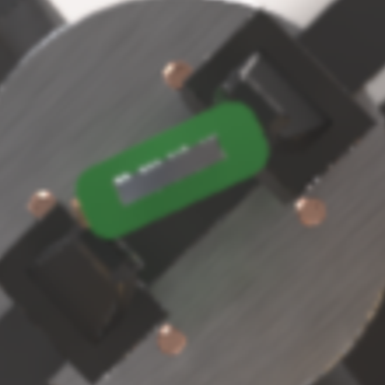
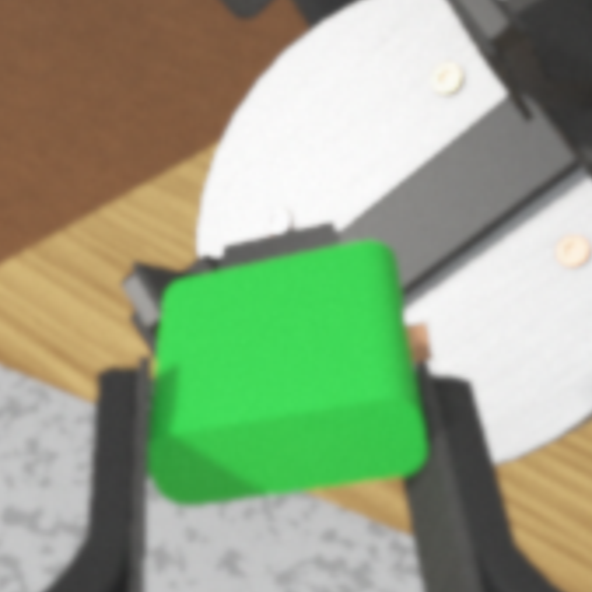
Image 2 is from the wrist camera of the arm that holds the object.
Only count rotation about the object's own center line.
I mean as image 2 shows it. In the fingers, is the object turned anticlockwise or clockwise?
anticlockwise
